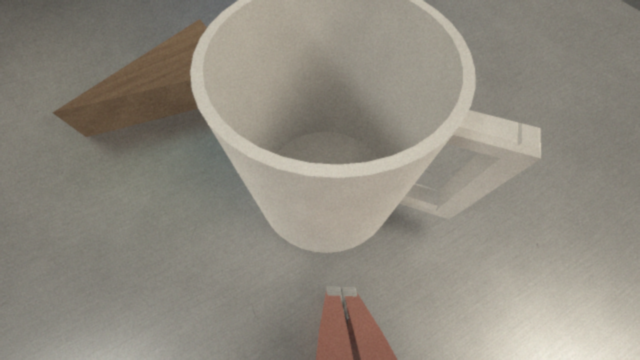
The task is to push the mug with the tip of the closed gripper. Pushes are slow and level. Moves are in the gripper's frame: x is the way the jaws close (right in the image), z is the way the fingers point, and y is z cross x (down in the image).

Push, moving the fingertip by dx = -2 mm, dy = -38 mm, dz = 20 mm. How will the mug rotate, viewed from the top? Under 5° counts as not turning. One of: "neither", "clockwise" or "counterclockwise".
neither
